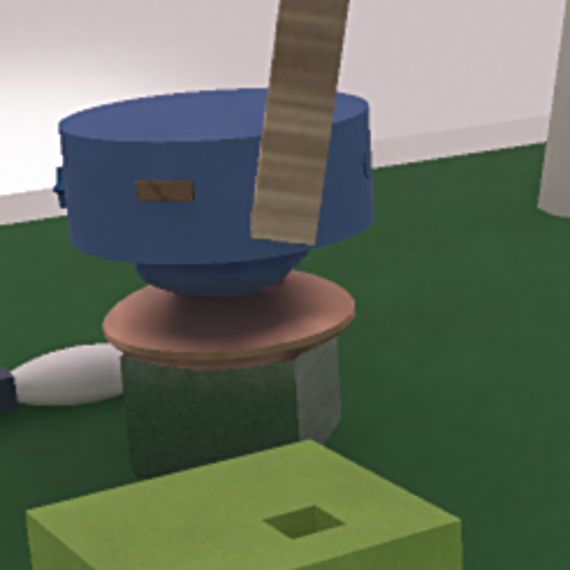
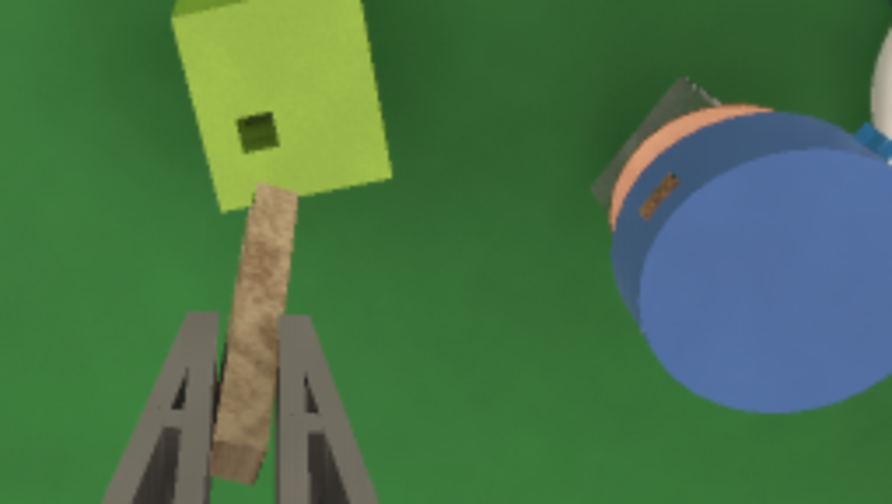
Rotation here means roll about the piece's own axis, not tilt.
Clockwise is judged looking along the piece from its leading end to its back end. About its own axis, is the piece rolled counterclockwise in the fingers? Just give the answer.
yes
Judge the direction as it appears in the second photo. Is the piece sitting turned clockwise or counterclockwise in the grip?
clockwise
